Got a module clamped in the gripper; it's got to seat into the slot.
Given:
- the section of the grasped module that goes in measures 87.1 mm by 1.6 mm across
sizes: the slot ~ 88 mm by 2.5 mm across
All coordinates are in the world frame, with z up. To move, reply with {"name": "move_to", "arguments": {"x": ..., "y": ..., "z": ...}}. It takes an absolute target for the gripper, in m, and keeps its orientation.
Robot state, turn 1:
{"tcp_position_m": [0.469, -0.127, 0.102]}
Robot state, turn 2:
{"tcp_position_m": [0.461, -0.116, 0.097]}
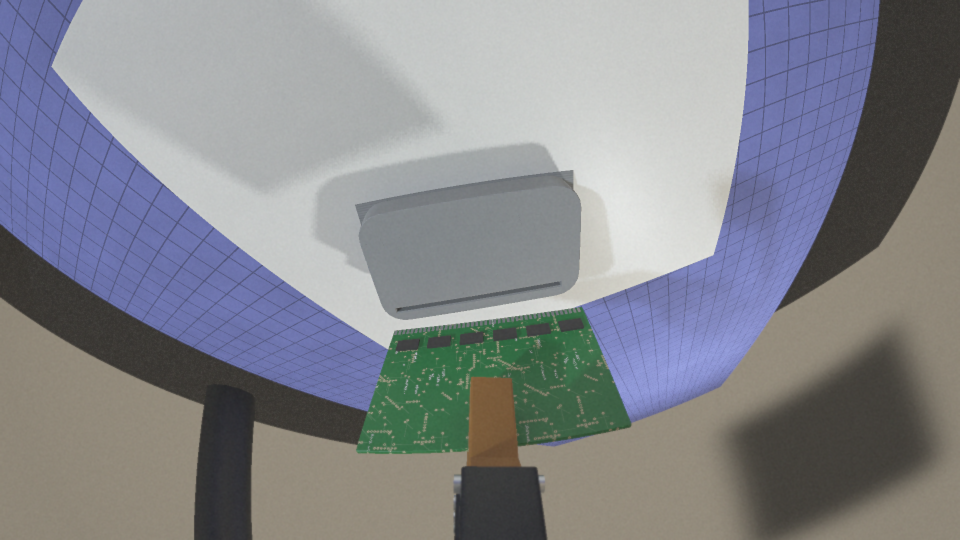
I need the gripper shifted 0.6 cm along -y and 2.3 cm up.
{"name": "move_to", "arguments": {"x": 0.461, "y": -0.122, "z": 0.120}}

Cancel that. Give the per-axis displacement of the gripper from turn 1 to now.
[-0.008, 0.011, -0.005]

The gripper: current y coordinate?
-0.116 m
